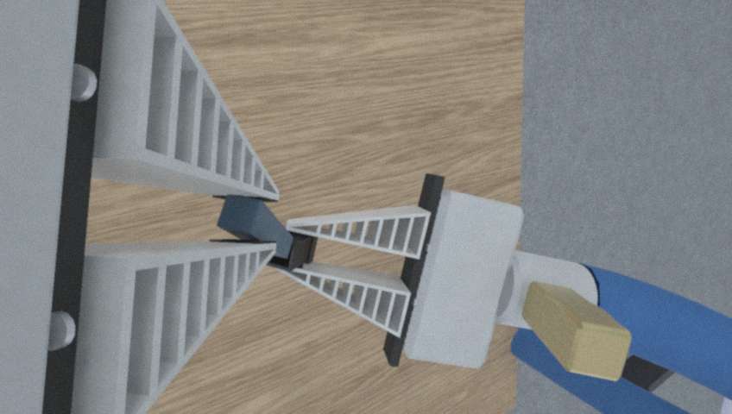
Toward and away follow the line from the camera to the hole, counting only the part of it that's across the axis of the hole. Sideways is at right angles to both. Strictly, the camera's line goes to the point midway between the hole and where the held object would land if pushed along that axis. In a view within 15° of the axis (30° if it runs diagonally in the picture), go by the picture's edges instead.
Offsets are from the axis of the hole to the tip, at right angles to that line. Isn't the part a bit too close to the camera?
Yes
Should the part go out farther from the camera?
Yes
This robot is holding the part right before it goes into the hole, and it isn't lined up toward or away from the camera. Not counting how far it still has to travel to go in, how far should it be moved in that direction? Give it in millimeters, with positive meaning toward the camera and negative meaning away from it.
-7.6 mm
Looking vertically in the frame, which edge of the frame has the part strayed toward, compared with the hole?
The top edge
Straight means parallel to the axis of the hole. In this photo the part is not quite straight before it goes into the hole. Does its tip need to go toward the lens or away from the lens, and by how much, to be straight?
Toward the lens, 18°
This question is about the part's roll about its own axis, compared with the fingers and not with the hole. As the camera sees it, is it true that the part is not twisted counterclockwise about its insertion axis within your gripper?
Yes
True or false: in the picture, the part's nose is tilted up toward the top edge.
False
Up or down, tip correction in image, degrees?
Up 10°
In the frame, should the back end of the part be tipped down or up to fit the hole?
down
